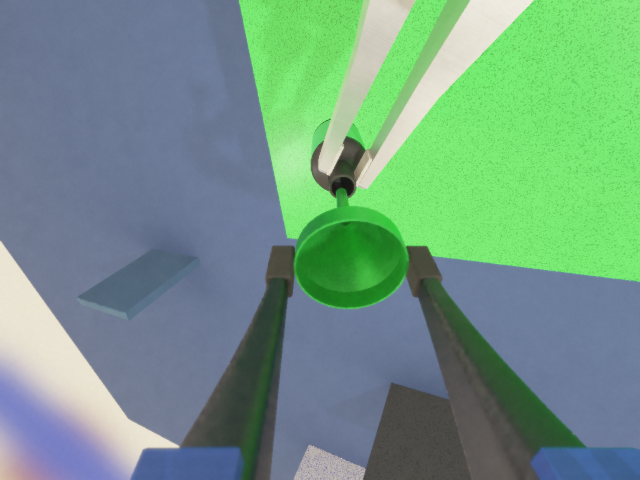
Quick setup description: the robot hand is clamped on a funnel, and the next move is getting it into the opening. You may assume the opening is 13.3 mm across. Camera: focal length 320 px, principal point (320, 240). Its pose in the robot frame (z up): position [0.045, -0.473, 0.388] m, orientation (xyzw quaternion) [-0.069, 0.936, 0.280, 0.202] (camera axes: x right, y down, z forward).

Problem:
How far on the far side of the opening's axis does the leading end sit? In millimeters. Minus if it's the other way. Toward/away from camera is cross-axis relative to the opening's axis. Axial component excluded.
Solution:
+2

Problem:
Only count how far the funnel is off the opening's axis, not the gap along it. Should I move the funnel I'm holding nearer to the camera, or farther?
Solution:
I should move it nearer.

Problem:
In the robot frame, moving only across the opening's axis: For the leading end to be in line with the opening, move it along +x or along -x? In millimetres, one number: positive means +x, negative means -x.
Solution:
-1

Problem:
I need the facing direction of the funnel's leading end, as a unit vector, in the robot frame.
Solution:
[0.42, -0.01, -0.91]

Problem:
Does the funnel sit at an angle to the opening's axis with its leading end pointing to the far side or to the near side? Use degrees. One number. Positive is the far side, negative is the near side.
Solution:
0

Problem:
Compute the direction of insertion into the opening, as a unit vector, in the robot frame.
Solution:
[0.42, -0.01, -0.91]
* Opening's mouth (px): (342, 187)
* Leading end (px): (341, 192)
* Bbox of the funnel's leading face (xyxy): [336, 188, 346, 197]
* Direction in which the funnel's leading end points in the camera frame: [0.00, -0.56, 0.83]
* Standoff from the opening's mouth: 2 mm
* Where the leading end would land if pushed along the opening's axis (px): (341, 191)
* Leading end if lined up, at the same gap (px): (342, 189)
